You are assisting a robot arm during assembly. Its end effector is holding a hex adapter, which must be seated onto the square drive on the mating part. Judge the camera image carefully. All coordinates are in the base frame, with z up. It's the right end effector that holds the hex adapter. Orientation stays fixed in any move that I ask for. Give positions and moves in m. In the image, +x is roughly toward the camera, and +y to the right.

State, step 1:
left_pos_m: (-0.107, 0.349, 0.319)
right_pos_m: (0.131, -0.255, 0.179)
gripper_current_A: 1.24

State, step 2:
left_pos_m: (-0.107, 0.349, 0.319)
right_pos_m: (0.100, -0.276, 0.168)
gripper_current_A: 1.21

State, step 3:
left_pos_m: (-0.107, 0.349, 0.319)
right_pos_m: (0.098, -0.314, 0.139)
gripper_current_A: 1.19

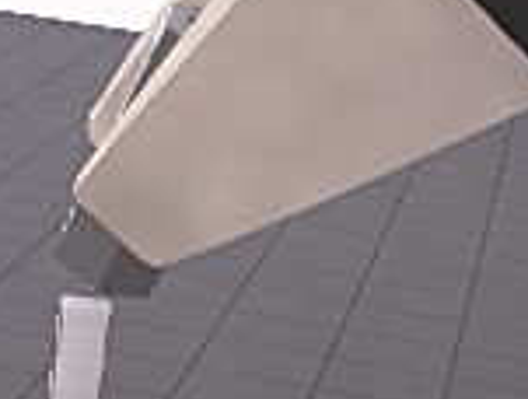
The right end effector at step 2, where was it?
(0.100, -0.276, 0.168)

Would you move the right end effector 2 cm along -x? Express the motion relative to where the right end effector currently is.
(-0.020, 0.000, 0.000)
